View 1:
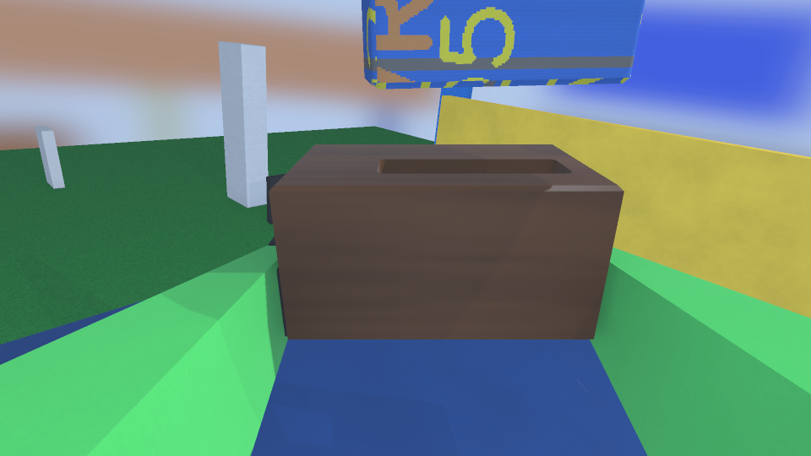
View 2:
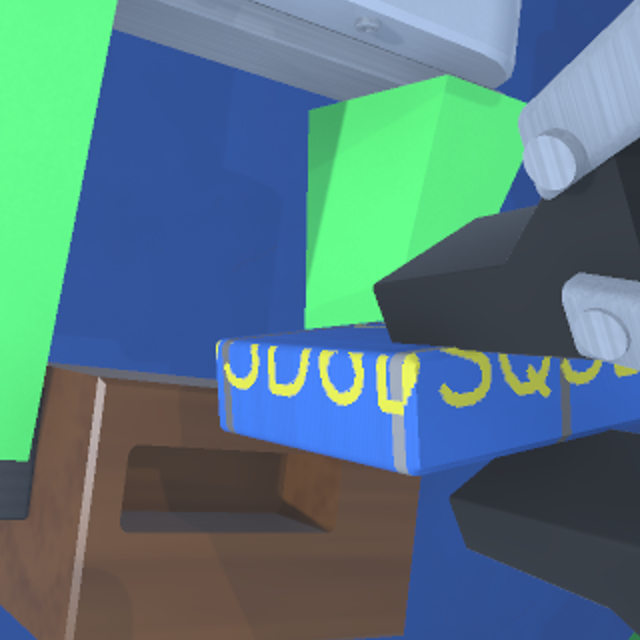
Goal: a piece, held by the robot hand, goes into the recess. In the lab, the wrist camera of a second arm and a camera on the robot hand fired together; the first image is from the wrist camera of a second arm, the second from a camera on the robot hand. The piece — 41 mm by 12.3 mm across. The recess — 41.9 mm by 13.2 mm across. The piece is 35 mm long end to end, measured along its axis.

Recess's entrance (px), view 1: [471, 165]
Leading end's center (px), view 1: [494, 83]
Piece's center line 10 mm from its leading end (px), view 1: [500, 14]
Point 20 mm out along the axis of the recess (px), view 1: [476, 71]
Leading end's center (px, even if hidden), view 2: [333, 368]
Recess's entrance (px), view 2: [239, 491]
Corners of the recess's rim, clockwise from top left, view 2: [129, 444], [343, 456], [334, 533], [118, 533]
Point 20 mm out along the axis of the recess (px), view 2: [319, 520]
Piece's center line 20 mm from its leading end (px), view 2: [439, 380]
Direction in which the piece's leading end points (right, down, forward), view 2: [-0.51, -0.01, 0.86]
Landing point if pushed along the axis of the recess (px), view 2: [257, 358]
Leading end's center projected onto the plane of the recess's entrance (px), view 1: [486, 195]
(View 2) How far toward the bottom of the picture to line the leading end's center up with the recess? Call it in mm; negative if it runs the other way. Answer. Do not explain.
21.4
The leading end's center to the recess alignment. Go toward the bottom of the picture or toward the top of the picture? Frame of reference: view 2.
Down
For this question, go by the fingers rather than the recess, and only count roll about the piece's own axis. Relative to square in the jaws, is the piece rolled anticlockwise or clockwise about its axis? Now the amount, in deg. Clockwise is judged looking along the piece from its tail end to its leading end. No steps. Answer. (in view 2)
Clockwise, 22 deg
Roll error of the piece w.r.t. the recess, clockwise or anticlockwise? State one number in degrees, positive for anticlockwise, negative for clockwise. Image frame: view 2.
12
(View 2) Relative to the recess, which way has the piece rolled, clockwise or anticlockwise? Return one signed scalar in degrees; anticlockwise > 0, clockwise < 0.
12
